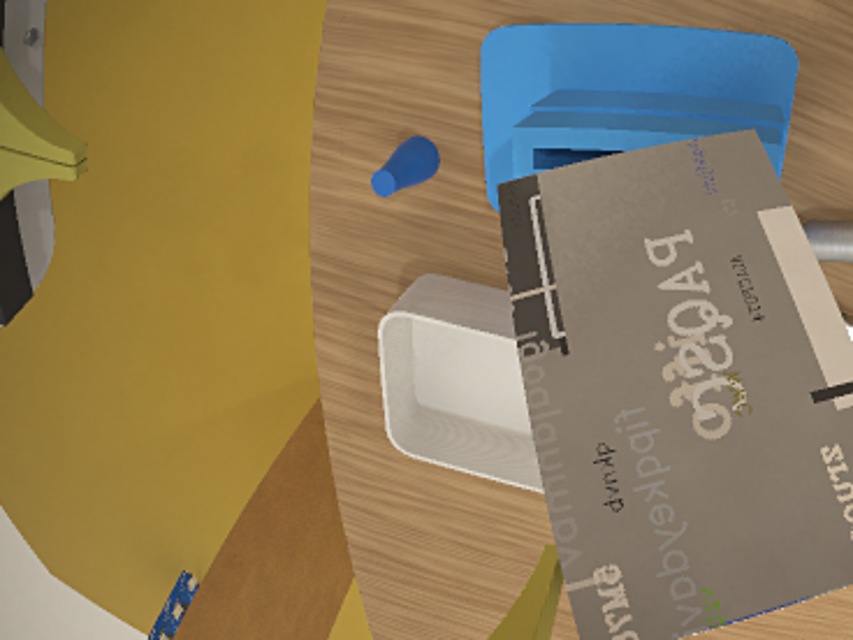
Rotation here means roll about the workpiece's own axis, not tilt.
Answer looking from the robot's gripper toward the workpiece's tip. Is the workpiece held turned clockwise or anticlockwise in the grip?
Clockwise

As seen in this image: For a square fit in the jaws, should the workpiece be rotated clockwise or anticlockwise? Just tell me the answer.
Anticlockwise

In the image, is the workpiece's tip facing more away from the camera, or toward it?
Away

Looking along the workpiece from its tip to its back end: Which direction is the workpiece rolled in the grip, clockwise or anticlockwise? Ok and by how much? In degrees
Anticlockwise, 5 degrees
